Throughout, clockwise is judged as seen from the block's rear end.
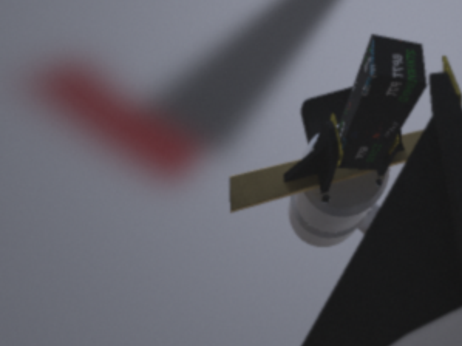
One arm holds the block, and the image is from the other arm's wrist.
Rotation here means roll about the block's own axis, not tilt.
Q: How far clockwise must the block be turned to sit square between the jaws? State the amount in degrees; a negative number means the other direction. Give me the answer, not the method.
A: +19
